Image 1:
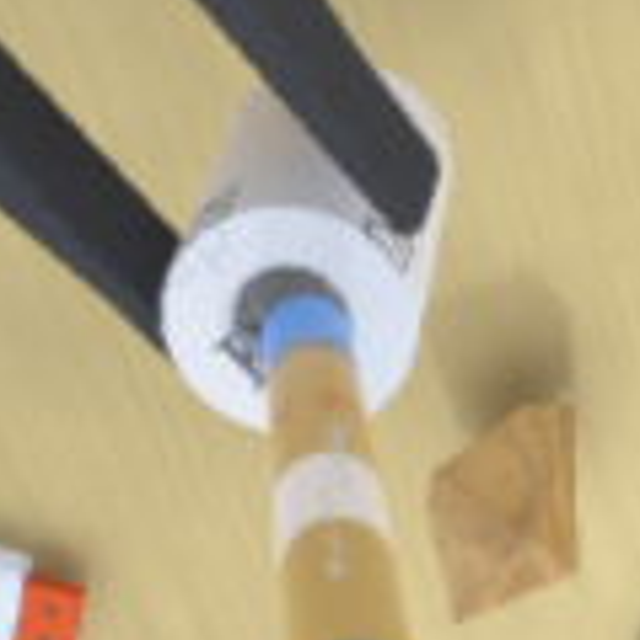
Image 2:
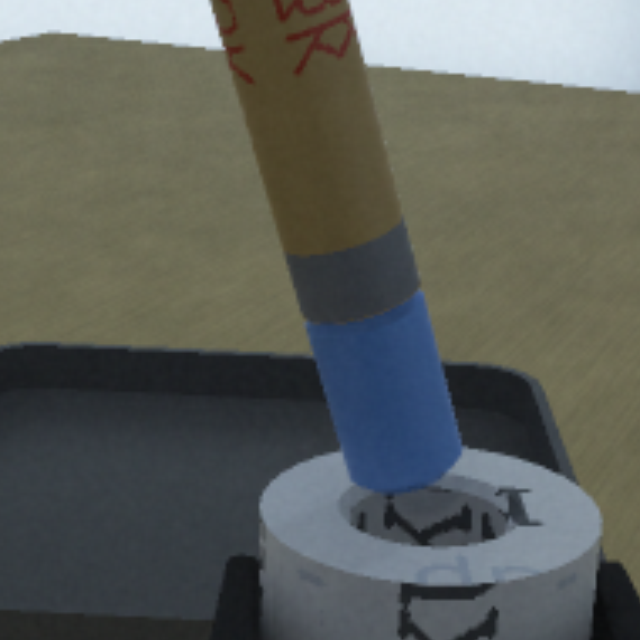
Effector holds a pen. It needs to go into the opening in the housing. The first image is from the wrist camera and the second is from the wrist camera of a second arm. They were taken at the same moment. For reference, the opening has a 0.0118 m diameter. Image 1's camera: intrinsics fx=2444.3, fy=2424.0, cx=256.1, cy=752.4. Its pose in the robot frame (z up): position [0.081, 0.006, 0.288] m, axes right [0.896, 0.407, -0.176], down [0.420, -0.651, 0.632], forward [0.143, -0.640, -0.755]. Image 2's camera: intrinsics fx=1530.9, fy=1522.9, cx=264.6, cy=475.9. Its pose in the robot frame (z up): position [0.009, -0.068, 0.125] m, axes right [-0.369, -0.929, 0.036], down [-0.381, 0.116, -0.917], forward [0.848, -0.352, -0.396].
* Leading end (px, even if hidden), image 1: (305, 336)
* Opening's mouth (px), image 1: (288, 324)
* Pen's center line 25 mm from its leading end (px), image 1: (316, 413)
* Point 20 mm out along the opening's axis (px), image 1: (257, 428)
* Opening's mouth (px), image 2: (429, 507)
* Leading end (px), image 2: (408, 471)
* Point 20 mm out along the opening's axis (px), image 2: (443, 246)
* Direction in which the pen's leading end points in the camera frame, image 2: [0.28, 0.86, 0.43]
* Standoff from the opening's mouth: 2.3 mm
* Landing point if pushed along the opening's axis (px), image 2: (406, 499)
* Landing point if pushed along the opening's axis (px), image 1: (309, 325)
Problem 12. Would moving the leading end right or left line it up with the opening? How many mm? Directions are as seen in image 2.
1.7 mm right
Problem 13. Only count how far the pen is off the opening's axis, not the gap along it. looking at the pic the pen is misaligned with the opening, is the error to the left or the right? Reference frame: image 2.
to the left
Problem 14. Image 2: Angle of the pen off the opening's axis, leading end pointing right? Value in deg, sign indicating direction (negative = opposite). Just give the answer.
16
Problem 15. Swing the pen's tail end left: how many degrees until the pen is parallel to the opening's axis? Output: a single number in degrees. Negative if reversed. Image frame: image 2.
-16
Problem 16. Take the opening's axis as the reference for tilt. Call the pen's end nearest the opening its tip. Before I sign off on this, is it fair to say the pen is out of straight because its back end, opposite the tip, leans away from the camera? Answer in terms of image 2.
No
